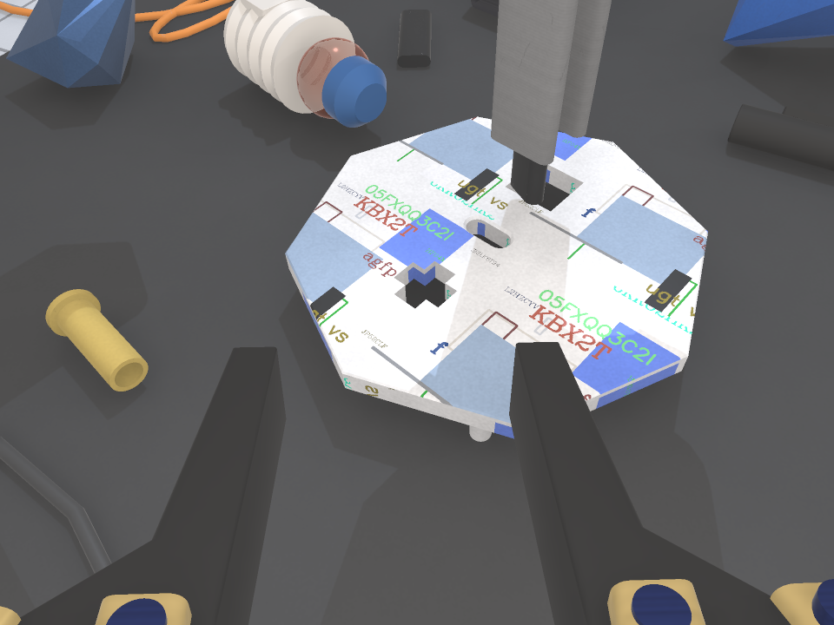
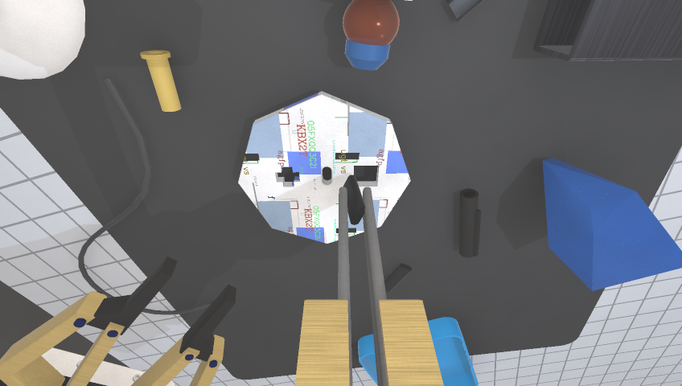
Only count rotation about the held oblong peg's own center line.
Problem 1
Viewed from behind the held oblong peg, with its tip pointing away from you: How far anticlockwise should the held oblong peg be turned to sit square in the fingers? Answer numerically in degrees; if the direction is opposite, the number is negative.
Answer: 26

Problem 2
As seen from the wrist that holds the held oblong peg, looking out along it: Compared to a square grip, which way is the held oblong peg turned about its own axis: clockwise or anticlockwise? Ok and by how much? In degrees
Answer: clockwise, 26°
